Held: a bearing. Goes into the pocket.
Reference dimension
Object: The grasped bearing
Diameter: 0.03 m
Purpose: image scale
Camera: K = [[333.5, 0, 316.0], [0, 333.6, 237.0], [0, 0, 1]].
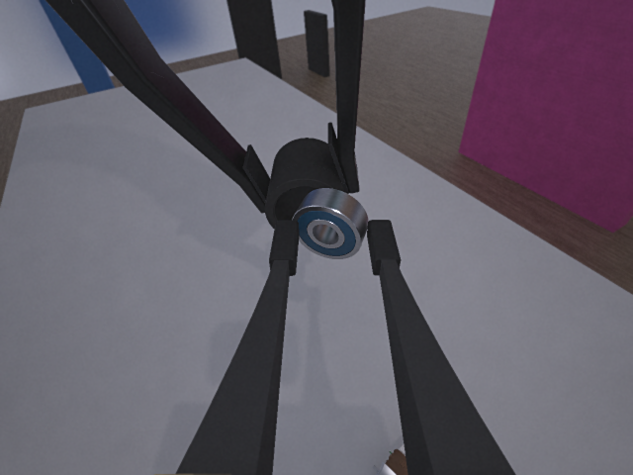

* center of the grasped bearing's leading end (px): [334, 216]
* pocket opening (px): [305, 213]
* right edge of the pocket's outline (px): [336, 213]
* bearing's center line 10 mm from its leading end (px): [326, 232]
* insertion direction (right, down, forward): [0.01, -0.70, 0.72]
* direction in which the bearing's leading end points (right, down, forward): [0.35, -0.69, 0.63]
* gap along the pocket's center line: 17 mm
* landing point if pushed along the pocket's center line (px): [333, 192]
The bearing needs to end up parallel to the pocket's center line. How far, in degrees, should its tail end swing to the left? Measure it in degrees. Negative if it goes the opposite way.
-20
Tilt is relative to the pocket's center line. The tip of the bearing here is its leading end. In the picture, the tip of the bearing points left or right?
right
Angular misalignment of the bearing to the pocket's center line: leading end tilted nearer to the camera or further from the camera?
nearer
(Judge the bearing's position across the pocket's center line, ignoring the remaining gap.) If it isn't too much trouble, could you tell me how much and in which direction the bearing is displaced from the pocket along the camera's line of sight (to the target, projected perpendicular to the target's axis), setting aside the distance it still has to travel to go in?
13 mm toward the camera
